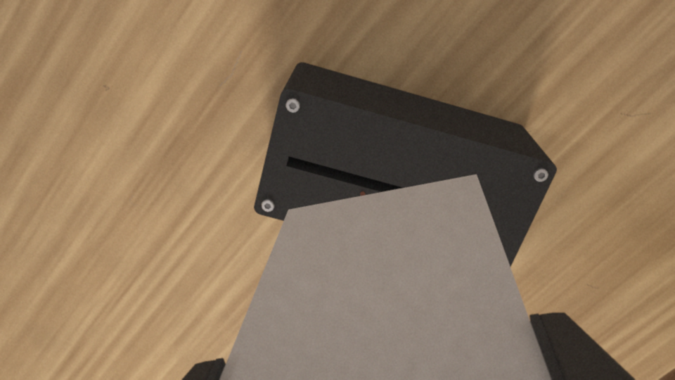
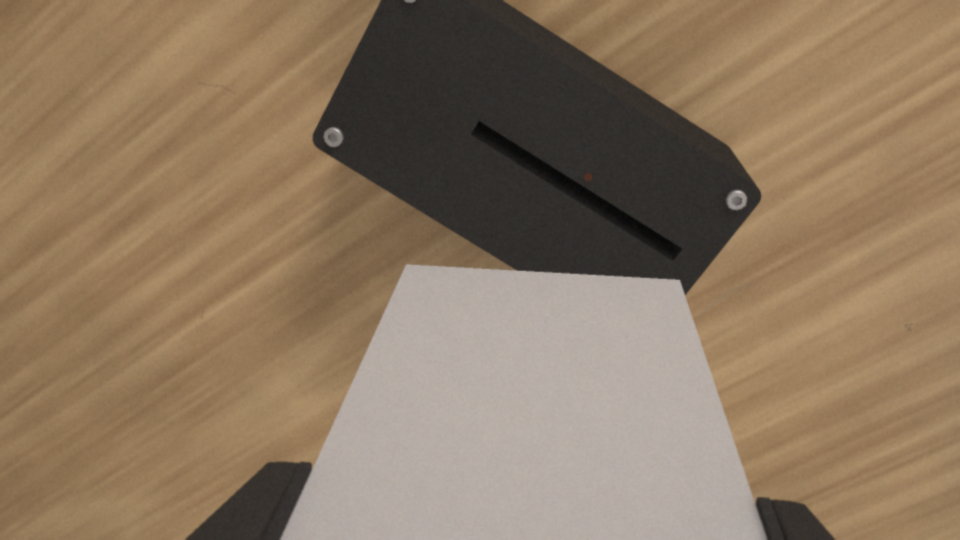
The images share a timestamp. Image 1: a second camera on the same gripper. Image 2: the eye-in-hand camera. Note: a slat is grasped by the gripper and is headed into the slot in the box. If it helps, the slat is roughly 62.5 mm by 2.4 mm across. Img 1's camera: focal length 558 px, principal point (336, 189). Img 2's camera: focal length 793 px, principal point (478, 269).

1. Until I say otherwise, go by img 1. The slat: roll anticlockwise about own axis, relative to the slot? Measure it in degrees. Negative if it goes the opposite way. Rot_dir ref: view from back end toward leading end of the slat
29
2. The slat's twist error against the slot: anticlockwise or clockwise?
The twist error is anticlockwise.
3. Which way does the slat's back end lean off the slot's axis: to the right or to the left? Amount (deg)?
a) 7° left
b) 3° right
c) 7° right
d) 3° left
d
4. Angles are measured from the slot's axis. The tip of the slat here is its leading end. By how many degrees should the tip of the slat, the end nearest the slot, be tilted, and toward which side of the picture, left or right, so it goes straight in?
3° to the left
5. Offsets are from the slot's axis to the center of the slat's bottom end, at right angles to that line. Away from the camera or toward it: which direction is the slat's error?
Toward the camera.
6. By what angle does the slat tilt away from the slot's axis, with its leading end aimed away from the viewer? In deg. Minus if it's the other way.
1
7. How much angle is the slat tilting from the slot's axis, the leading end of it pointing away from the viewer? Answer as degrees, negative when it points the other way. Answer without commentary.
1
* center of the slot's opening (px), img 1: (366, 182)
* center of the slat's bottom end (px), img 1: (380, 195)
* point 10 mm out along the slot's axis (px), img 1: (366, 193)
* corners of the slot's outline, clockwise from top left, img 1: (288, 156), (445, 199), (441, 208), (286, 166)
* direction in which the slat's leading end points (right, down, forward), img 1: [0.09, -0.40, 0.91]
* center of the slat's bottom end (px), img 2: (540, 276)
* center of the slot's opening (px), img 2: (577, 192)
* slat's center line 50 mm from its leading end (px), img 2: (534, 393)
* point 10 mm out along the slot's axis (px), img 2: (576, 202)
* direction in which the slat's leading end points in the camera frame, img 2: [0.09, -0.40, 0.91]
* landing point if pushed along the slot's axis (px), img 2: (549, 226)
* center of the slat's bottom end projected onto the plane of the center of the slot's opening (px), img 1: (378, 155)
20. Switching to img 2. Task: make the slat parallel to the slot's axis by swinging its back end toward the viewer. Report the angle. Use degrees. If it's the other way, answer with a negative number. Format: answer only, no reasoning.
2
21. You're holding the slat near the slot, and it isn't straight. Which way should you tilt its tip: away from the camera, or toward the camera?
away
